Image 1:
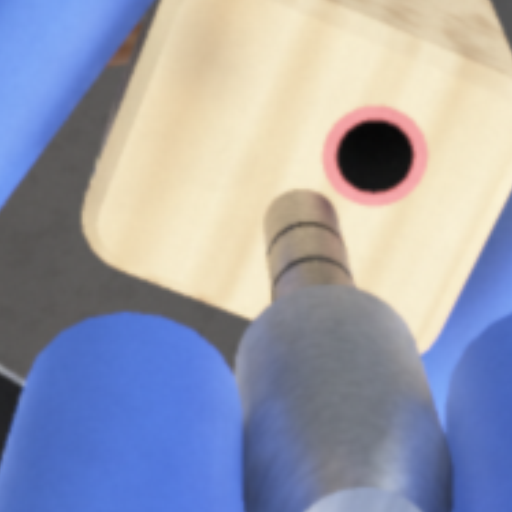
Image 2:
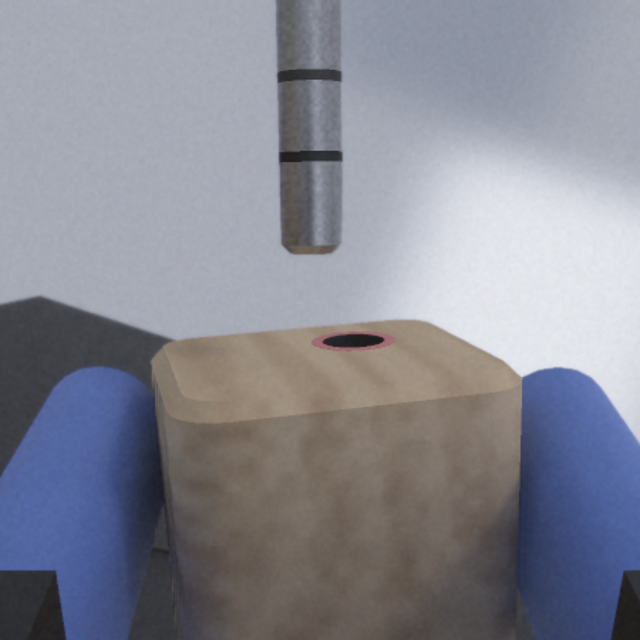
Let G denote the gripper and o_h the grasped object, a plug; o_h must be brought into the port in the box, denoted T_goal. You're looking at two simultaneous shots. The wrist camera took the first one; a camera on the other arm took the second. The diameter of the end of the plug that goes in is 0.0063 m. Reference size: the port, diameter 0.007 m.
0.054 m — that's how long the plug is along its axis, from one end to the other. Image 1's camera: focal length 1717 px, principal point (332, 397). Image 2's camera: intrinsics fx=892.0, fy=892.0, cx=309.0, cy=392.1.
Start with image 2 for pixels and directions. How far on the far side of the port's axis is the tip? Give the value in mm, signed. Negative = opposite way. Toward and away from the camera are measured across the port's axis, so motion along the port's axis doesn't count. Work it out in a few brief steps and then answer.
Image 2: tip at (311, 253), port at (353, 340)
Image 1: tip at (300, 221), port at (374, 156)
Let g be the gap along the axis, d the offset away from image 2's camera, and s the offset to the right in image 2
s ≈ -4.1 mm
In image 2 it looks 9.1 mm out along the axis: 0.97 g + 0.22 d = 9.1
In image 1 it looks 4.4 mm out along the axis: 0.33 g - 0.65 d + 0.68 s = 4.4
Solving: g = 10.7 mm, d = -5.6 mm
Final answer: -5.6
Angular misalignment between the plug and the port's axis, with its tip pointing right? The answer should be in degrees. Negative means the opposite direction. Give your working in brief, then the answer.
Tip at (311, 253)
20 mm back along its center line: (309, 45)
If it were straight, that would be at (303, 44)
The difference has a component of 5.2 px right
At about 10.33 px/mm, that's 5.2 / 10.33 = 0.5 mm
Its rear end leans asin(0.5 / 20) = 1° that way, so its tip points left
Final answer: -1
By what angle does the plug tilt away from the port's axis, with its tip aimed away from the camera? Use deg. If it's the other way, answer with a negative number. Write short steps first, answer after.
If it were straight, the plug would be seen about 83° from end-on
It's seen about 86° from end-on
Its rear end leans 86 - 83 = 3° away from the camera, so its tip points toward the camera
Final answer: -3
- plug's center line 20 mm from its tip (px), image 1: (317, 313)
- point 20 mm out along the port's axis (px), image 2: (348, 155)
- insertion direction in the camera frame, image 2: [0.04, 0.96, 0.28]
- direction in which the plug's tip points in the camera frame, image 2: [0.01, 0.97, 0.22]
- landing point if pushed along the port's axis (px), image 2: (316, 354)
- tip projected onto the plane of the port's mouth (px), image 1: (299, 177)
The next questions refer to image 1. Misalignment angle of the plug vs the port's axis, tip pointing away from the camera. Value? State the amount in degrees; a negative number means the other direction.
1
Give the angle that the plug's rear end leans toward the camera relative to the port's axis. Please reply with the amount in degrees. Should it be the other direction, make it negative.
1
